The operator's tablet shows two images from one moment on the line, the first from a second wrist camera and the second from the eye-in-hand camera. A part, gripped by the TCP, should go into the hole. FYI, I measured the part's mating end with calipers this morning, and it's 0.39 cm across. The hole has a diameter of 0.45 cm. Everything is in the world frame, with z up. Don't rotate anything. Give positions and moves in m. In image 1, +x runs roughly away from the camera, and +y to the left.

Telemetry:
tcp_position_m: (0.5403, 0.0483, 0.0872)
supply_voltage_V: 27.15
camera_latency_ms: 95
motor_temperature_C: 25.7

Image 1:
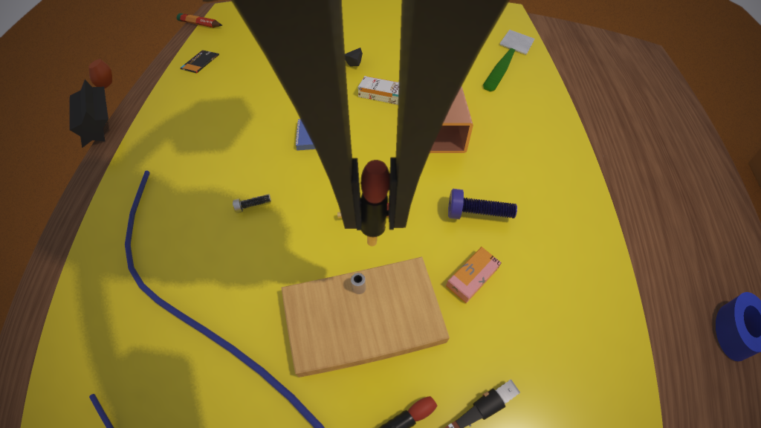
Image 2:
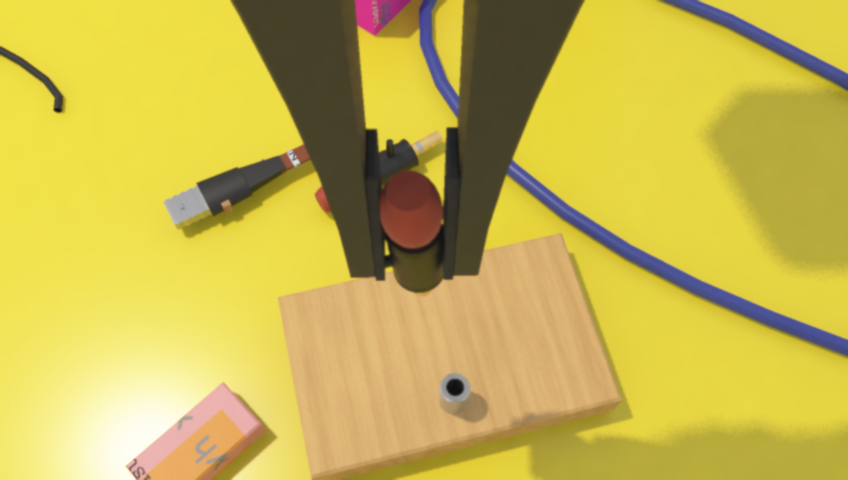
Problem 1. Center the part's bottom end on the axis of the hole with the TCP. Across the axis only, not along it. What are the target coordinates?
(0.5463, 0.0564, 0.0872)
